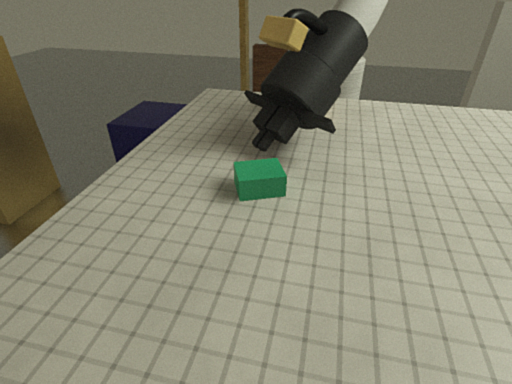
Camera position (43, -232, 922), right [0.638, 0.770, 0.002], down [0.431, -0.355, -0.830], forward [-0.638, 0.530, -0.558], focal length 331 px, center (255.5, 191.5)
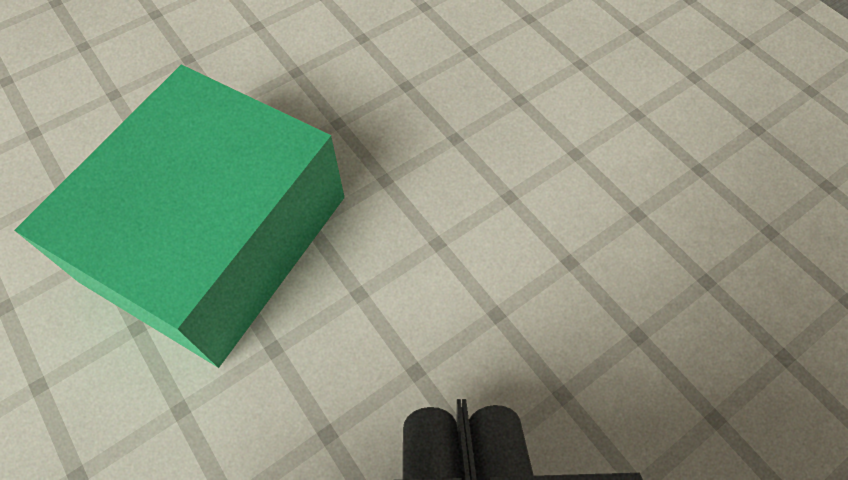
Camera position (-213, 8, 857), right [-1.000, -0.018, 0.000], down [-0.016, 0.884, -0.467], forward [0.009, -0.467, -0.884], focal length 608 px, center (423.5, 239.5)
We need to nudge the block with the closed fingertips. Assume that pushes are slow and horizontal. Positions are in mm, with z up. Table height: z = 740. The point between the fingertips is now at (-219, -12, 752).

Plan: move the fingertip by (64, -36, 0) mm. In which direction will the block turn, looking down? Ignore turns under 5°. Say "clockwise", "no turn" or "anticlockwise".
clockwise
